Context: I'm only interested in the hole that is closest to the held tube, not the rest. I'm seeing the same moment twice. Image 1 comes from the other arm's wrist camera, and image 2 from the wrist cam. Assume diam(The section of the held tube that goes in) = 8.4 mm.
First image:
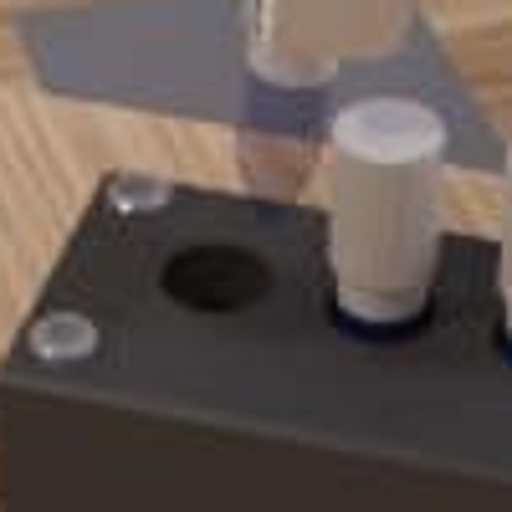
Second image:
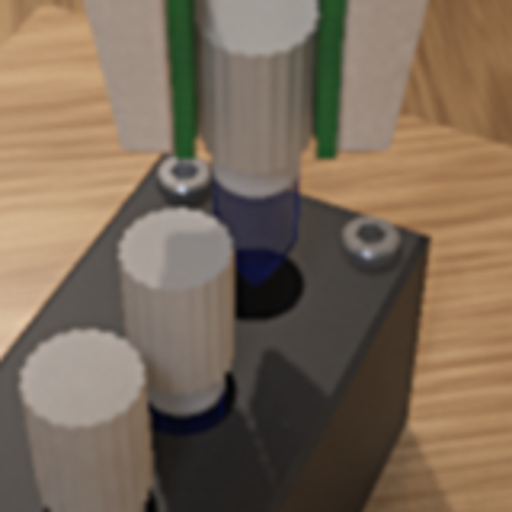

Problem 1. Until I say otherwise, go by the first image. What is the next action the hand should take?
Tilt the held tube's tail end 7° left, pivoting on its tip. Move the held tube 5 mm left and 1 mm closer to the camera. Then guide it straight in.
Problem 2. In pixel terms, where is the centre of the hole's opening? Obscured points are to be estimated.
(216, 277)
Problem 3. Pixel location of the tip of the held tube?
(266, 218)
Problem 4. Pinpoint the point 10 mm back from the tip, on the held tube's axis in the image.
(280, 134)
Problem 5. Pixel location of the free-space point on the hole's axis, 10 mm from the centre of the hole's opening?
(216, 196)
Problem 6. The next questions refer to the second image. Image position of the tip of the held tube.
(255, 276)
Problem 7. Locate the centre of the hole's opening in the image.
(254, 283)
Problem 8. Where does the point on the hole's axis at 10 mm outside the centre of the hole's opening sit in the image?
(254, 219)
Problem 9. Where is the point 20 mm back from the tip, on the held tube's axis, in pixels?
(255, 150)
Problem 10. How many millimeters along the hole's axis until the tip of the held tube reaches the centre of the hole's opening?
7 mm
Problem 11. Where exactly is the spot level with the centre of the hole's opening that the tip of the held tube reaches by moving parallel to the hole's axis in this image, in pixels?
(255, 317)
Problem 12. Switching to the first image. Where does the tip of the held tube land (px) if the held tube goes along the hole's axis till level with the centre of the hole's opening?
(265, 271)
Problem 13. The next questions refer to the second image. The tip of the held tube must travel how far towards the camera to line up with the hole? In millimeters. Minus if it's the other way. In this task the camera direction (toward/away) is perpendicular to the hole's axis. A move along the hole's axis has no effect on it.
-5
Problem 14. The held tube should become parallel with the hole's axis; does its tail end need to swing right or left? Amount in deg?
0°
